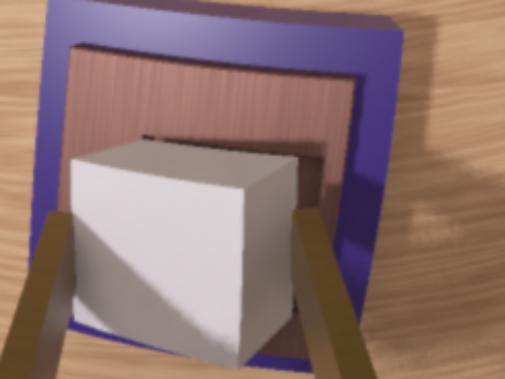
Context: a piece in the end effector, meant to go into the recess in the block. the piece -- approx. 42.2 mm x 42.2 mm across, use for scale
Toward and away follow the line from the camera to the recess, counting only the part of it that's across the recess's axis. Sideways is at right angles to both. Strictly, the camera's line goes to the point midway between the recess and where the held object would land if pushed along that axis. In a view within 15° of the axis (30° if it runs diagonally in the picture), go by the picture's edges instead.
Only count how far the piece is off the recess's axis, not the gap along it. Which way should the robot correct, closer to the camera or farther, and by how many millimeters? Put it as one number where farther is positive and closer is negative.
+5 mm
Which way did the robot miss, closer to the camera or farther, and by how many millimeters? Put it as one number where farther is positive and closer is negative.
-5 mm
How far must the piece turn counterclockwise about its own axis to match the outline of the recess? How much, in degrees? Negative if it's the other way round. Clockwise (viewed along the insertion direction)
-6
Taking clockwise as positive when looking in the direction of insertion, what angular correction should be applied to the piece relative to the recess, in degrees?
6°
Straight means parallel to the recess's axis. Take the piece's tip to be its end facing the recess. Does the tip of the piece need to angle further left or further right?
Further left
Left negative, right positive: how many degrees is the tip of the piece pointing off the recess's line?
18°
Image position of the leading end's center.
(215, 227)
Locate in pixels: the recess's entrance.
(221, 228)
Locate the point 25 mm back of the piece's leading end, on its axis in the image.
(160, 259)
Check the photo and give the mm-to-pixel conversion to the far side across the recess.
3.3
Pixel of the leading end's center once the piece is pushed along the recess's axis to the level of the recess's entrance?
(223, 210)
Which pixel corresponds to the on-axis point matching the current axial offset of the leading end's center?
(213, 246)
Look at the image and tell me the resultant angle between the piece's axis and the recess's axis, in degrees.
18°
